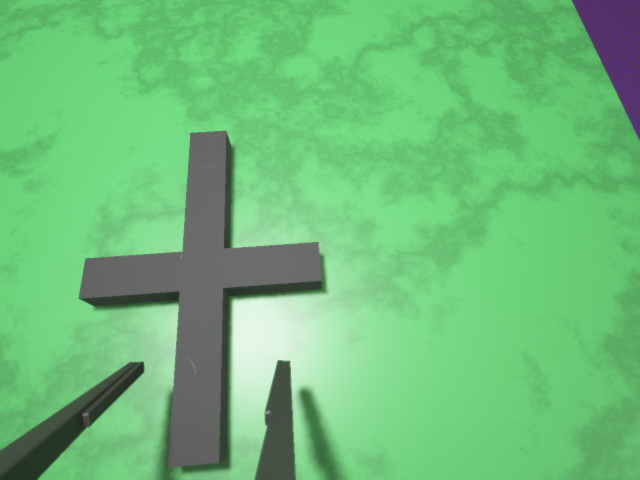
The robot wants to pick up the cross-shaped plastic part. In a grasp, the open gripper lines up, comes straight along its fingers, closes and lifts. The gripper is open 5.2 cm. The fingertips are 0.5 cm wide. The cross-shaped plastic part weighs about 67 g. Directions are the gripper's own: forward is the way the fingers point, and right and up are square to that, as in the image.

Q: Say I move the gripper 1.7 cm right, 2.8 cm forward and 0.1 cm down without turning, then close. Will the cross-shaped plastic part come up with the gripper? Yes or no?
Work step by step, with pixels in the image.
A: Open fingertips: (208, 343) and (321, 342)
Their height above the table: 0.9 cm
Way in: a finger hits the cross-shaped plastic part at (201, 352).
Answer: No

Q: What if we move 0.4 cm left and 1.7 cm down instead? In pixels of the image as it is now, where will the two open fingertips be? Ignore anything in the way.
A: (136, 408) and (267, 407)
